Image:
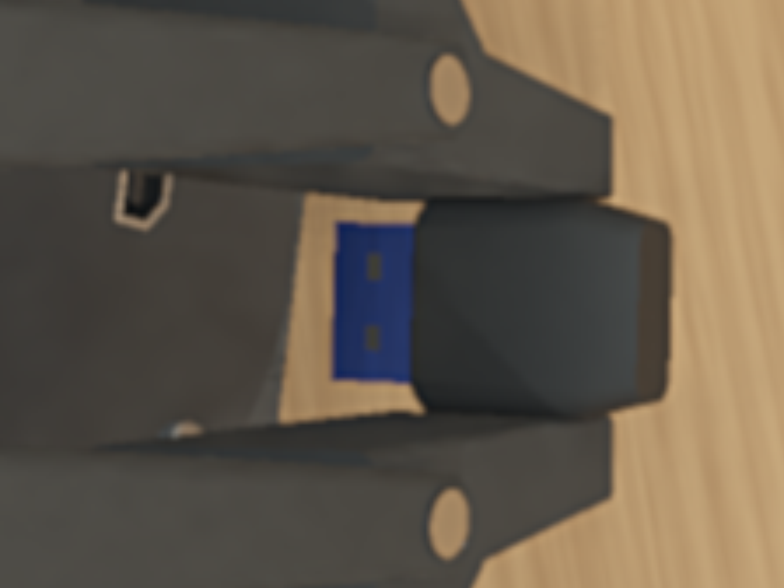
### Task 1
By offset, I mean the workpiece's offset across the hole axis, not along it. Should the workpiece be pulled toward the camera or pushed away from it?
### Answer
pushed
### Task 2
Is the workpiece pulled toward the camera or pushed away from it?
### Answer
pulled
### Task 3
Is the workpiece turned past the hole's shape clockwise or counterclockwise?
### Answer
counterclockwise
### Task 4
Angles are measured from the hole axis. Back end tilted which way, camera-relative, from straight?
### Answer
Toward the camera.
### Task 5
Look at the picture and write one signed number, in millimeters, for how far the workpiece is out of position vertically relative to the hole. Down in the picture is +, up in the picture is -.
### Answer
+13.9 mm
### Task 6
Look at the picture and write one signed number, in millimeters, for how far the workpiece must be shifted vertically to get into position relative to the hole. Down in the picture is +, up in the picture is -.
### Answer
-13.9 mm
